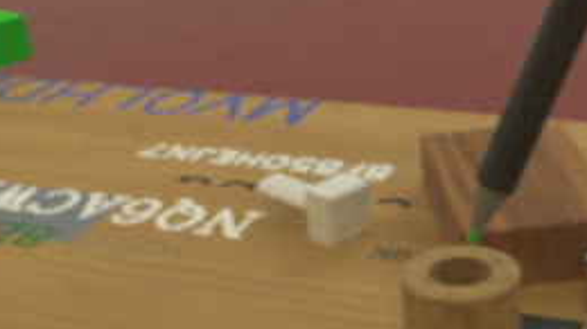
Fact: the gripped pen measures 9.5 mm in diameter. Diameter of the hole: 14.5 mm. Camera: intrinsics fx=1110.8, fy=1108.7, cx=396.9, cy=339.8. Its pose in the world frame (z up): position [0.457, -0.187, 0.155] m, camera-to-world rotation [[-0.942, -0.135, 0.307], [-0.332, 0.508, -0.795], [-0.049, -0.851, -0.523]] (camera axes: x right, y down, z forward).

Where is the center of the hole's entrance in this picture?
[460, 271]

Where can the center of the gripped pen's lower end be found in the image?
[468, 244]

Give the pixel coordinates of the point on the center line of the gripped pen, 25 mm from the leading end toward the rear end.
[512, 143]

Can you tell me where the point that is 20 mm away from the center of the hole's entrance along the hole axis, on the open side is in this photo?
[459, 190]

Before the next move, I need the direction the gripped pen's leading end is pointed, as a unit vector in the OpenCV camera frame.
[-0.35, 0.83, 0.43]

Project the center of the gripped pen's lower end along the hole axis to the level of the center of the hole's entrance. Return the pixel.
[469, 271]

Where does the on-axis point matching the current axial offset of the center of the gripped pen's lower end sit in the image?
[460, 244]

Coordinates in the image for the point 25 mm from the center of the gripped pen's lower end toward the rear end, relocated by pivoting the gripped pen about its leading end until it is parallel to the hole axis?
[467, 139]

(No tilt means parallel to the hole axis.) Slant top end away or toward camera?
toward

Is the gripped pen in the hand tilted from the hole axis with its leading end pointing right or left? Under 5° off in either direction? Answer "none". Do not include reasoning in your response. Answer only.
left

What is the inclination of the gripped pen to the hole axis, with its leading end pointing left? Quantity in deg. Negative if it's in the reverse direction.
23

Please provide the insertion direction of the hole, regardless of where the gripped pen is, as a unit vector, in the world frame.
[0.00, 0.00, -1.00]

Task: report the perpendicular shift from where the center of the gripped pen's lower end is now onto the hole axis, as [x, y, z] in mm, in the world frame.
[1.9, 0.4, 0.0]

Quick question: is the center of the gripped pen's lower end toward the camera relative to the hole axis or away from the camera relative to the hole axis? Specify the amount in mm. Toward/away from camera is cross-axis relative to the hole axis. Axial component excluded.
0.2 mm toward

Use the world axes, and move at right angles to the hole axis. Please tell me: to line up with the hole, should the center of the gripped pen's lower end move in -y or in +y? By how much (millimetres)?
0.4 mm +y

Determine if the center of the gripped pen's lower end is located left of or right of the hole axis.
right

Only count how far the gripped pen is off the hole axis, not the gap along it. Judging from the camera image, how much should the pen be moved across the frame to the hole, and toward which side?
1.9 mm toward the left
